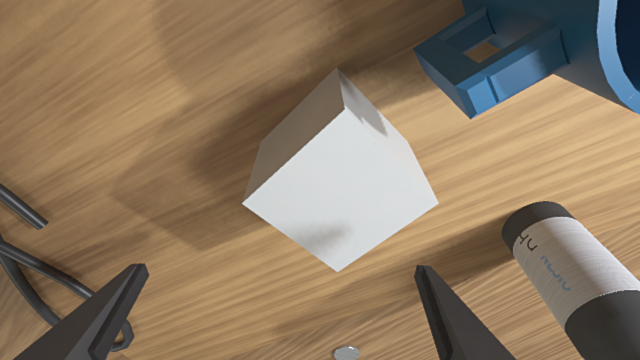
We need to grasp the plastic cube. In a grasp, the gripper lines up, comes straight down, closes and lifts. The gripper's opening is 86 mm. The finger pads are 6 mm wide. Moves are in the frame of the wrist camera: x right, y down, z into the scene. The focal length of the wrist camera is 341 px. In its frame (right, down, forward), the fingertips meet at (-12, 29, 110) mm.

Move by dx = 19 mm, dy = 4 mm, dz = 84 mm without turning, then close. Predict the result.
The fingers miss it, and close on air.

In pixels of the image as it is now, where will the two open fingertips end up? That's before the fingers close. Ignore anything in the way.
(256, 237) and (407, 238)
